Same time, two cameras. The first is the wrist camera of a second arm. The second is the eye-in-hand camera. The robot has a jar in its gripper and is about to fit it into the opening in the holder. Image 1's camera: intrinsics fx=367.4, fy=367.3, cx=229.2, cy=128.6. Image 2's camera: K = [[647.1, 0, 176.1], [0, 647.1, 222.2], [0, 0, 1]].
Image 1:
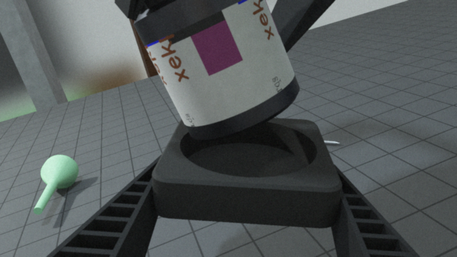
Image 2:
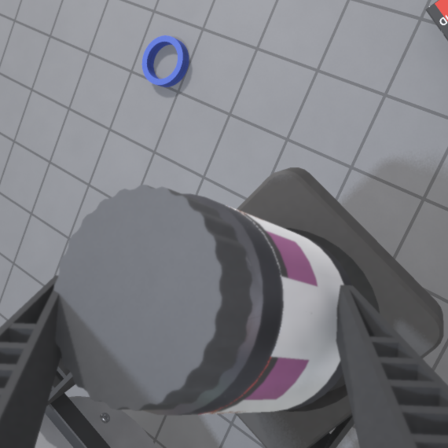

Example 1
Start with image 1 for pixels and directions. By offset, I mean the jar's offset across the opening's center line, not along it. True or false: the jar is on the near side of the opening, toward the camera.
False
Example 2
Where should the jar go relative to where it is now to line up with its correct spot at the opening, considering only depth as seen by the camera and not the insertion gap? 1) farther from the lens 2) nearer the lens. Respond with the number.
2
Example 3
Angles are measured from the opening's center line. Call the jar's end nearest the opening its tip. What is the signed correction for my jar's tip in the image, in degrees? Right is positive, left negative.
-26°
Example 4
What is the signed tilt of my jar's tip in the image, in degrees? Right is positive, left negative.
26°
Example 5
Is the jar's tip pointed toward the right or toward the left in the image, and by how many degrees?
Toward the right, 26°
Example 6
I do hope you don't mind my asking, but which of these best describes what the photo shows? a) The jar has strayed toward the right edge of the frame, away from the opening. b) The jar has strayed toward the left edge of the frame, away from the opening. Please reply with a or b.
b
